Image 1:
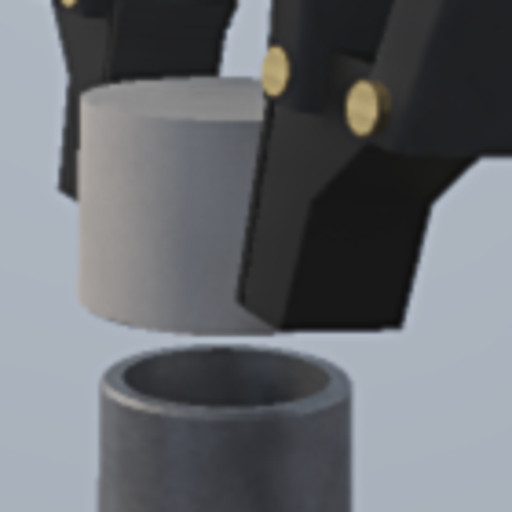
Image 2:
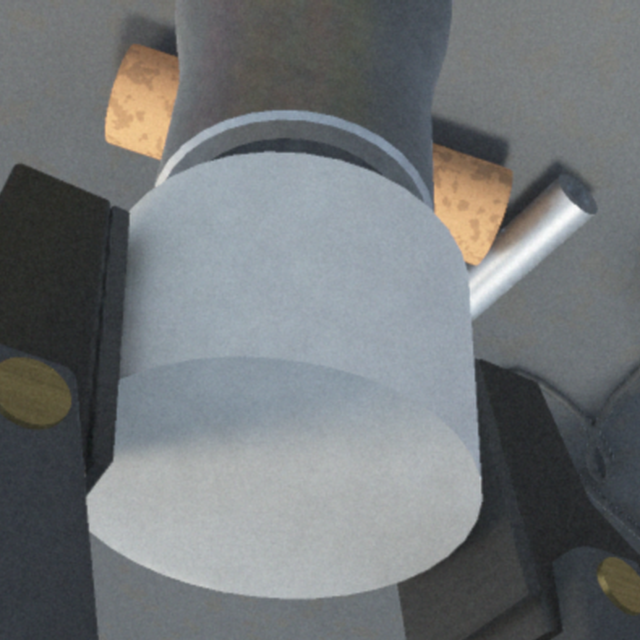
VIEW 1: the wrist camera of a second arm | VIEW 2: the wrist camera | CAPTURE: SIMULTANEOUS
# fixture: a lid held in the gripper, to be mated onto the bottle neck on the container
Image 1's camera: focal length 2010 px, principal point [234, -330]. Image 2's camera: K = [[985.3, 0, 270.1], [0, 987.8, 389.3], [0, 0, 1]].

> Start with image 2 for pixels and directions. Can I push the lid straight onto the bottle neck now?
Yes. It's lined up and straight, so push it straight on.

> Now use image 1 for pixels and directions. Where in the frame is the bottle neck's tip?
[226, 376]

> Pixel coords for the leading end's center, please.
[228, 298]

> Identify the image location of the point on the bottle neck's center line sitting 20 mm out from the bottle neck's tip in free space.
[229, 183]

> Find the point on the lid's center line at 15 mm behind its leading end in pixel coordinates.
[229, 153]

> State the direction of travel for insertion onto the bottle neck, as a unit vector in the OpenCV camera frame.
[-0.01, 1.00, -0.06]

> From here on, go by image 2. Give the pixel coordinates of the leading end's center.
[286, 298]

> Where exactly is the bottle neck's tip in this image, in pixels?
[291, 235]

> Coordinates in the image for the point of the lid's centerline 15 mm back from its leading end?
[272, 434]

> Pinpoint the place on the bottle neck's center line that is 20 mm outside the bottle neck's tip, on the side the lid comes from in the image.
[274, 402]

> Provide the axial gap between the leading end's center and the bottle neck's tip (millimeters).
8.1 mm

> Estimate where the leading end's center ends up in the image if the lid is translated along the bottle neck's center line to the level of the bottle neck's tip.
[292, 236]

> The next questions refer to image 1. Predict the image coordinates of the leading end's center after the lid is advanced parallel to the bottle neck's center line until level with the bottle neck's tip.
[227, 376]
